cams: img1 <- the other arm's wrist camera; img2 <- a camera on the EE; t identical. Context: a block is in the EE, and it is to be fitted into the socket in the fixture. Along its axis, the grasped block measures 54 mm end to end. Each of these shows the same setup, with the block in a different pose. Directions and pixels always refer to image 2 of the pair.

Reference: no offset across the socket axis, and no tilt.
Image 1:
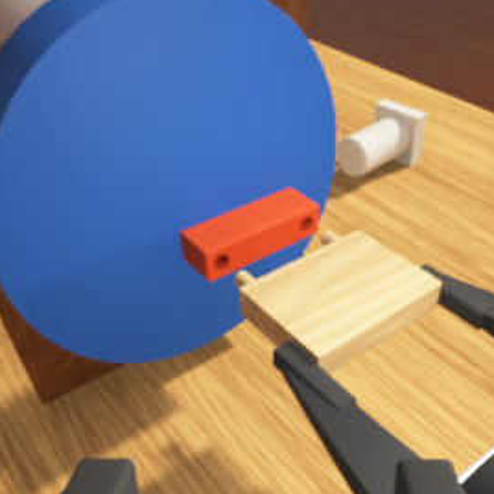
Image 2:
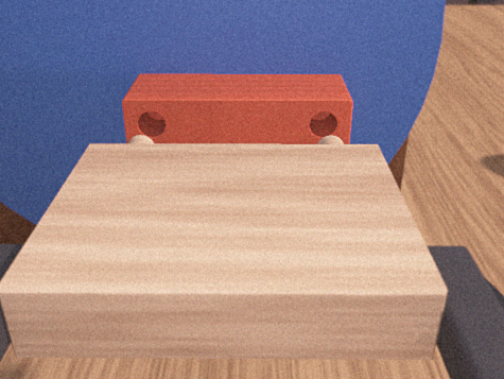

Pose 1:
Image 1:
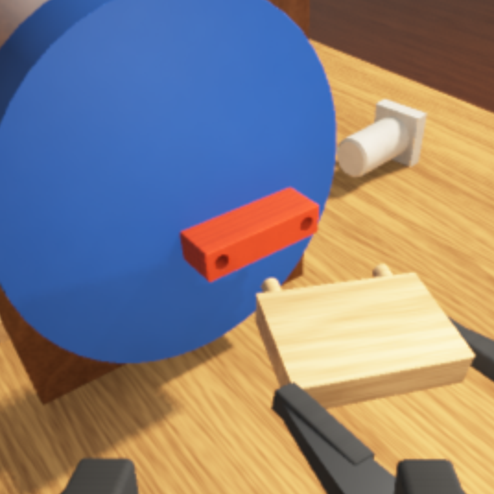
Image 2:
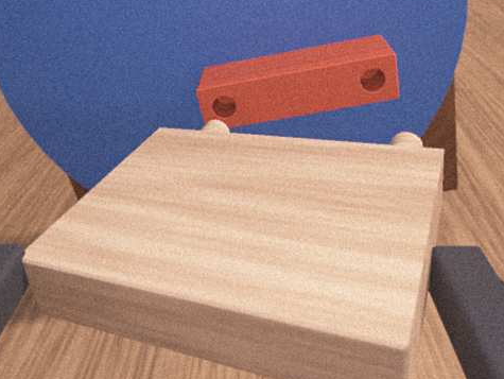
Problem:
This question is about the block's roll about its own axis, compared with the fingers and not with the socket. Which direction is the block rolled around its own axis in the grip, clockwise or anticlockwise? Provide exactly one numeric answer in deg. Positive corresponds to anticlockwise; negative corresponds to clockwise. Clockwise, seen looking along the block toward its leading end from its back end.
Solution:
9
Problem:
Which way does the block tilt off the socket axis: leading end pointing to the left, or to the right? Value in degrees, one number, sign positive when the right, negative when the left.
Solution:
22

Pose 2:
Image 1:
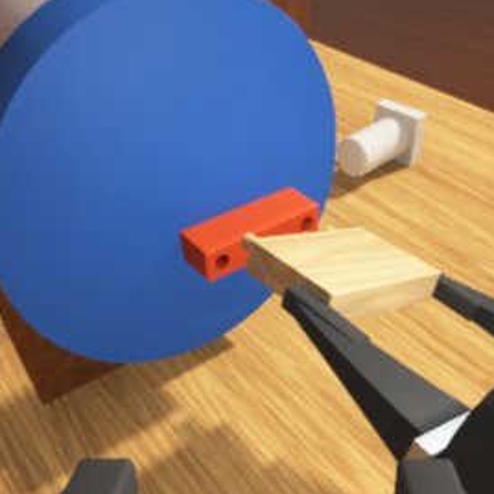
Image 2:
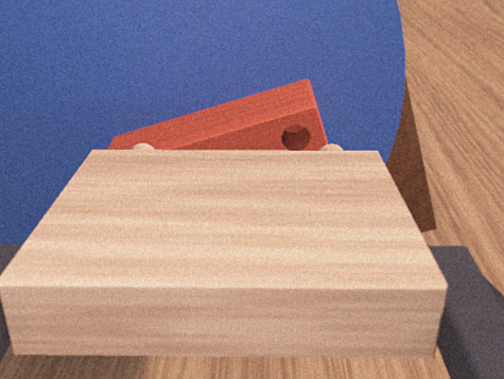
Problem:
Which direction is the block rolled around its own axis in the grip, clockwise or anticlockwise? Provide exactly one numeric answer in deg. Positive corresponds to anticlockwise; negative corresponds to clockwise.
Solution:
0
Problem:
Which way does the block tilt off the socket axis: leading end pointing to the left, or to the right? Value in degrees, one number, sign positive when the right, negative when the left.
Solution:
1

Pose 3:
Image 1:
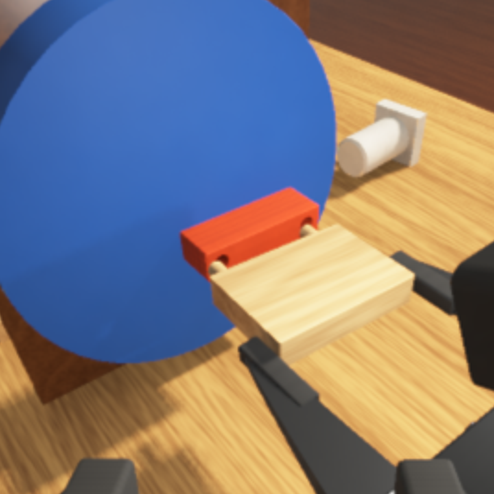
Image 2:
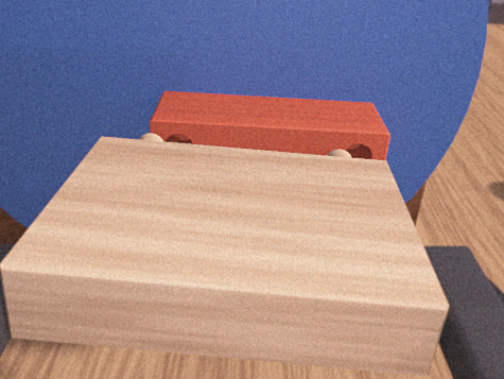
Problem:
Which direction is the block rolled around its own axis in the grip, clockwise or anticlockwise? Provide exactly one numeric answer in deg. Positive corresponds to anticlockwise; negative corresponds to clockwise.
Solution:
-4
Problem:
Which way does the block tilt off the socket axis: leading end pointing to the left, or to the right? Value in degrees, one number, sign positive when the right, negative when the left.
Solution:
2

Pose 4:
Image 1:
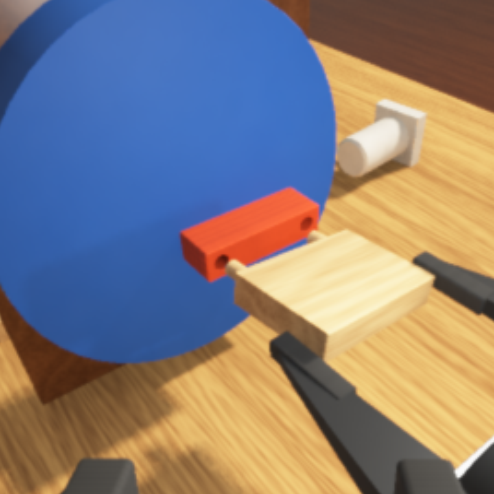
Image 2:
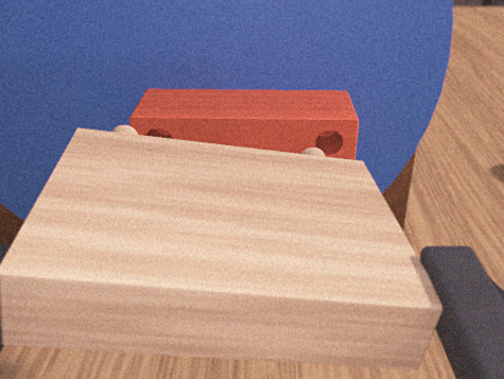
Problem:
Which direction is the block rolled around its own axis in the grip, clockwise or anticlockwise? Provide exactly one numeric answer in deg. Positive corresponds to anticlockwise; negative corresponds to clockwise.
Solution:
-9
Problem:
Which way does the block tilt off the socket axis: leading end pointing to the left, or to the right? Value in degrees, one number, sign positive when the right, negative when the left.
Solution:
-6
